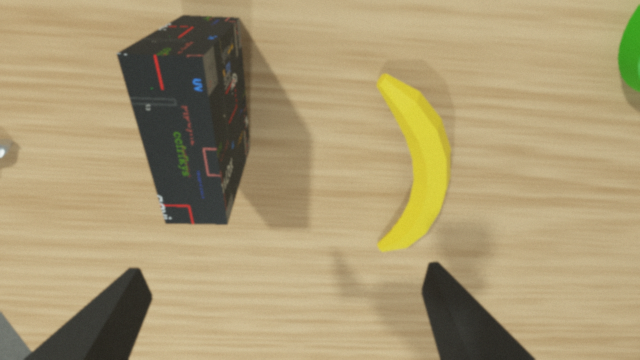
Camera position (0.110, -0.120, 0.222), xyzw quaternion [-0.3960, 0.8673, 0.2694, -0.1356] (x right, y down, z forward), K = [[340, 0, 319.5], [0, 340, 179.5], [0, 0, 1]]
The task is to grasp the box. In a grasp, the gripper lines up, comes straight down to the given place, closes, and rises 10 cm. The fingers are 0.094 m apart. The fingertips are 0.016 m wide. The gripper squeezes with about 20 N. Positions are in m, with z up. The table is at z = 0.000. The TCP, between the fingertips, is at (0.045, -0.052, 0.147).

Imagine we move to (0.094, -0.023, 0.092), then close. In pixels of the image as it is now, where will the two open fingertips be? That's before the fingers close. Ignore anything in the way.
(59, 151) and (276, 148)

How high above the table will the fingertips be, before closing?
0.092 m

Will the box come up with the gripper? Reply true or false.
false
